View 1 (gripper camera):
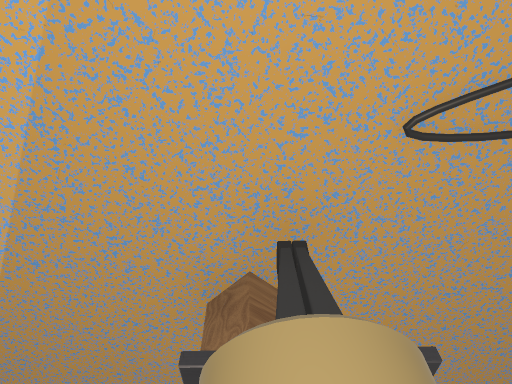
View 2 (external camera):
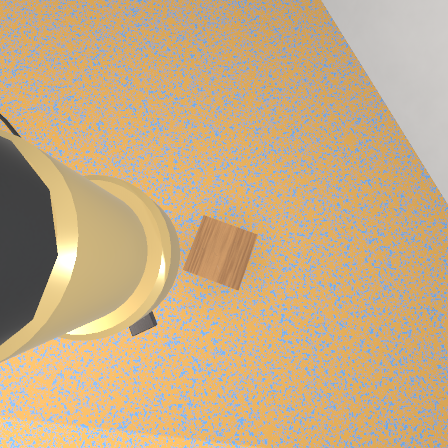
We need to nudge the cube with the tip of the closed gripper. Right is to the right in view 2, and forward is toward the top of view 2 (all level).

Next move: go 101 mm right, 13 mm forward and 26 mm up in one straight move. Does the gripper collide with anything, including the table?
Yes.
